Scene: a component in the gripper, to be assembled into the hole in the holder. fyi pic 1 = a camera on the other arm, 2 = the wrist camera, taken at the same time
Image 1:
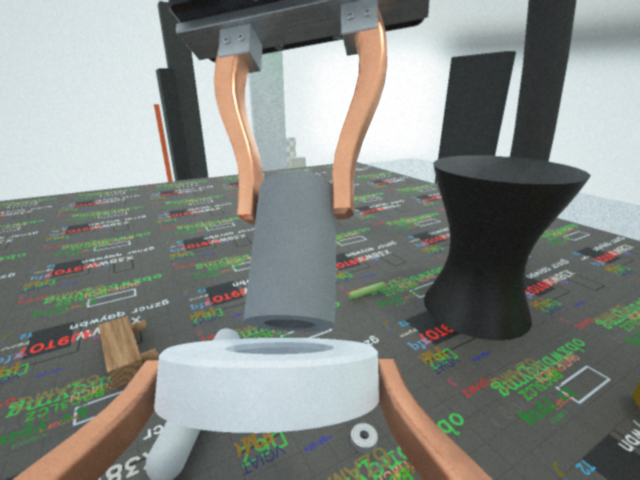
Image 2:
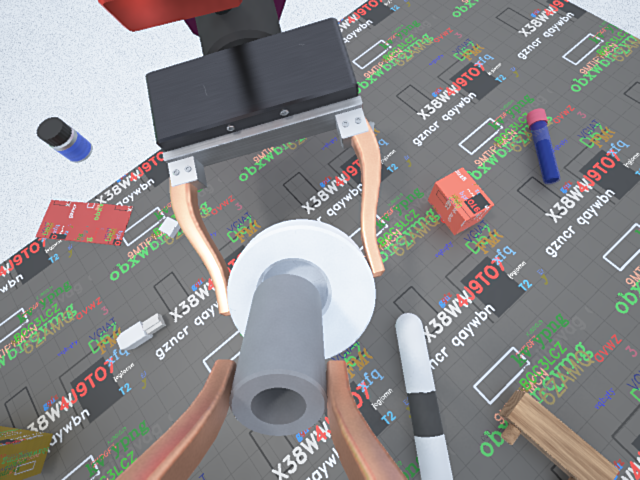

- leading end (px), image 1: [289, 324]
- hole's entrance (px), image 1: [280, 347]
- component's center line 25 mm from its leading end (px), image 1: [293, 265]
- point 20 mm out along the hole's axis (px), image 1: [281, 295]
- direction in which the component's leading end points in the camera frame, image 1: [-0.03, 0.91, -0.41]
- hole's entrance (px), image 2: [293, 294]
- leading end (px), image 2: [287, 302]
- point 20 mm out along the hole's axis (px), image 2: [291, 310]
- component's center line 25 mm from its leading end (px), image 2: [284, 336]
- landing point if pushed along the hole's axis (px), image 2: [288, 296]
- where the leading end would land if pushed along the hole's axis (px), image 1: [289, 347]
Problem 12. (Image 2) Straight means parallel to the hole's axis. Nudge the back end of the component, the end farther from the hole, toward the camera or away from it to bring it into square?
Toward the camera
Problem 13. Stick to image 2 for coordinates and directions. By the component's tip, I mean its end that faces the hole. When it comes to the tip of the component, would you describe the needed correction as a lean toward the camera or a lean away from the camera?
Away
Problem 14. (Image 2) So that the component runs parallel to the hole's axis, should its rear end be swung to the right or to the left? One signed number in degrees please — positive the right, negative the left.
-3
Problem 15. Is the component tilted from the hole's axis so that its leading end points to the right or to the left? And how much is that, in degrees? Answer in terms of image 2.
3° left
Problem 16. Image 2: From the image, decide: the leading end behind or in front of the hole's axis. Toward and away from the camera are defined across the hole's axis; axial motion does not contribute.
behind
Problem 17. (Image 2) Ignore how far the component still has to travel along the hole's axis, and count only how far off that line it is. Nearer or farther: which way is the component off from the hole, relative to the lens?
Farther
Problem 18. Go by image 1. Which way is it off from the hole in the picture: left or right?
Right
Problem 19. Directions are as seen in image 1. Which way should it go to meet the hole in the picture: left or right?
Left
